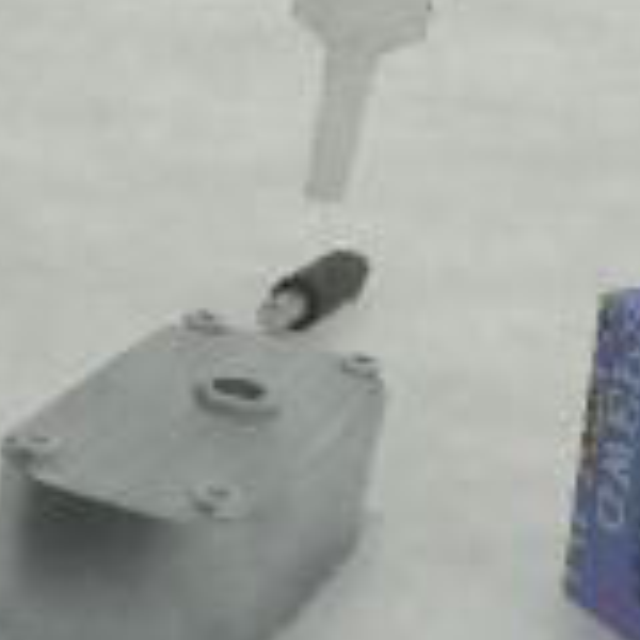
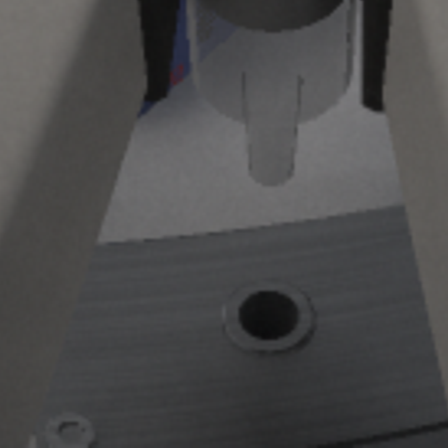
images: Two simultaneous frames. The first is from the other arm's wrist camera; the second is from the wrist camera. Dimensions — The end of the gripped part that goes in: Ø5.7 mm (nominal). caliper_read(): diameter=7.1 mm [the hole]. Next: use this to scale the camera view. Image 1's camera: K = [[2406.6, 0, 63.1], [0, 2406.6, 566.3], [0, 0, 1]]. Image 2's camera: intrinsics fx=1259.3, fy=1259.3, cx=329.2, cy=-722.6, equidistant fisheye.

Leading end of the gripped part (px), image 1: (323,197)
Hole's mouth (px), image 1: (238,388)
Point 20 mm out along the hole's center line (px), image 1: (268,231)
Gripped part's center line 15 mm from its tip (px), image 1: (349,70)
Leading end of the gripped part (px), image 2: (271,169)
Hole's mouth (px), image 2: (268,315)
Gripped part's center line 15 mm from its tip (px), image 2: (271,94)
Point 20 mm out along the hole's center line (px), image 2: (268,243)
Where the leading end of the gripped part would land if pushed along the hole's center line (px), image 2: (271,271)
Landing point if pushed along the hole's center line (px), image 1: (281,404)

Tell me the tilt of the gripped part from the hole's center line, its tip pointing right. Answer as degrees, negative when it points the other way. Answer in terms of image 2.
0.0

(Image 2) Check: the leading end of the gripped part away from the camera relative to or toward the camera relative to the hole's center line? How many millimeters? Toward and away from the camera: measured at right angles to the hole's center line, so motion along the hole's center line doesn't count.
6.3 mm away

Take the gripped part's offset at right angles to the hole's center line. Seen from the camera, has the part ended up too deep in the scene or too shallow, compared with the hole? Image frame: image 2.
Too deep
